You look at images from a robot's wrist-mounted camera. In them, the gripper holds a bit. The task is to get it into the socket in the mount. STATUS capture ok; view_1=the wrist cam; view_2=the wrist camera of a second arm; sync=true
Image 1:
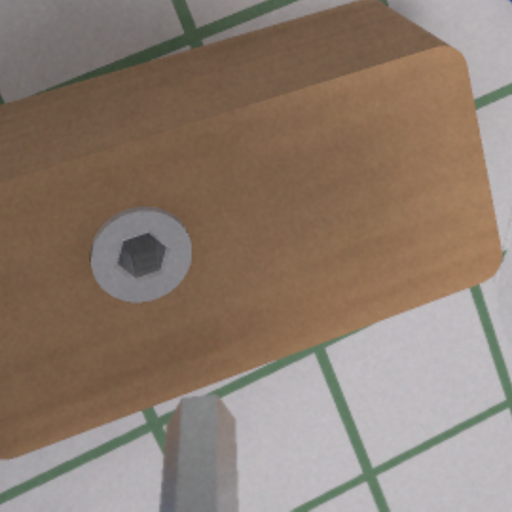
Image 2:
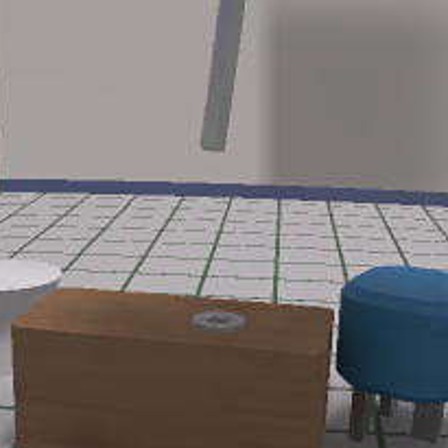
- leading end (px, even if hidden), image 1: (201, 420)
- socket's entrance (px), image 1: (142, 257)
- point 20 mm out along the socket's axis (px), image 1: (159, 327)
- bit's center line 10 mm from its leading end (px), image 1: (199, 482)
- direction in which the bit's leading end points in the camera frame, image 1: [-0.15, -0.22, 0.96]
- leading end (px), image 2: (211, 149)
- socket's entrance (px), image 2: (218, 319)
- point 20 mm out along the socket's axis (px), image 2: (220, 245)
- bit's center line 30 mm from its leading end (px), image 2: (228, 31)
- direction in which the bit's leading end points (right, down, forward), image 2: [-0.08, 0.92, 0.39]
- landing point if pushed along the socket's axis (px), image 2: (208, 321)
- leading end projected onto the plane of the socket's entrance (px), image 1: (151, 235)

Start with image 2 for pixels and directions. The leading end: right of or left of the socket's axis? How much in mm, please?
left, 3 mm

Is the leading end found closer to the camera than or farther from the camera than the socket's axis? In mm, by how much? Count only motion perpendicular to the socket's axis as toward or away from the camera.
closer, 2 mm

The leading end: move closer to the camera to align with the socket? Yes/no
no

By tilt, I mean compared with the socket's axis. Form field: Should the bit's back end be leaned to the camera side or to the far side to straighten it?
The back end should be leaned 6° to the far side.

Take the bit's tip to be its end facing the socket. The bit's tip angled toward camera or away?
away

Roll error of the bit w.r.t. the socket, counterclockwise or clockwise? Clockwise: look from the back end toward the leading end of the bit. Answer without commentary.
clockwise

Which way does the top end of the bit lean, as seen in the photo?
Right

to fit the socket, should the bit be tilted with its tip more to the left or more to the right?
right

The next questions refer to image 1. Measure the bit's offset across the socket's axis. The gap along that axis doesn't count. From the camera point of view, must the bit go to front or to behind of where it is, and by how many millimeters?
To behind, 3 mm

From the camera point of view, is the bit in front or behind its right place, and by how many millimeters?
In front, 3 mm
